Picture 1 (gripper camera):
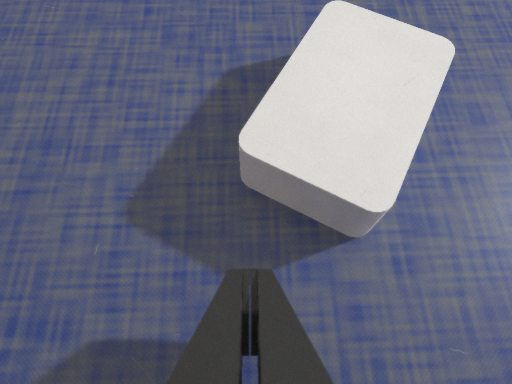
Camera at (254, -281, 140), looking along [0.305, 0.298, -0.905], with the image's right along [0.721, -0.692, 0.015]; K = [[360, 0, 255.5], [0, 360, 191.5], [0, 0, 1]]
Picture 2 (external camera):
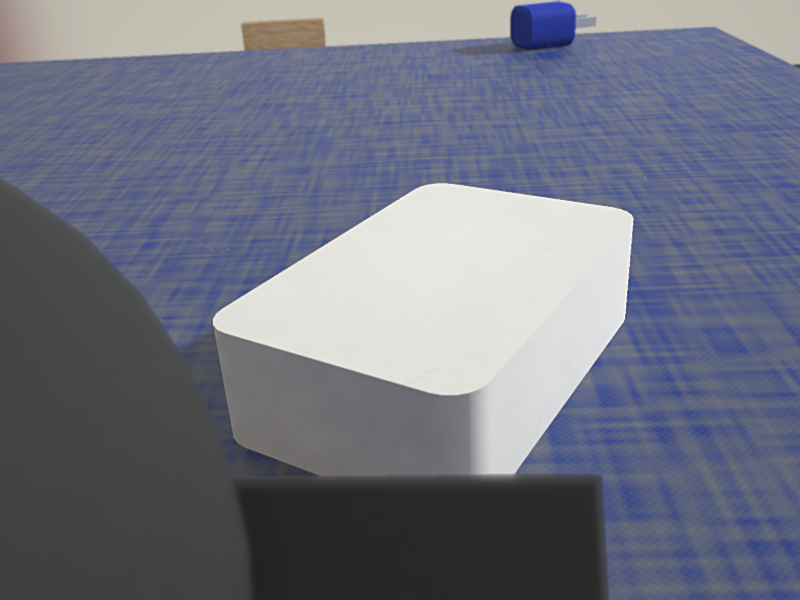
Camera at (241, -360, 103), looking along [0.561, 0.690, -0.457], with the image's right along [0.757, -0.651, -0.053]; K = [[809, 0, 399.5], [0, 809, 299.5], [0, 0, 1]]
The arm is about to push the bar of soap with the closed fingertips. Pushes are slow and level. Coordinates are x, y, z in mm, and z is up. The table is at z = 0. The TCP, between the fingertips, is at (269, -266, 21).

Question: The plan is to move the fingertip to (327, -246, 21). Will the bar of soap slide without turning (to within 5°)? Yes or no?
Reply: Yes
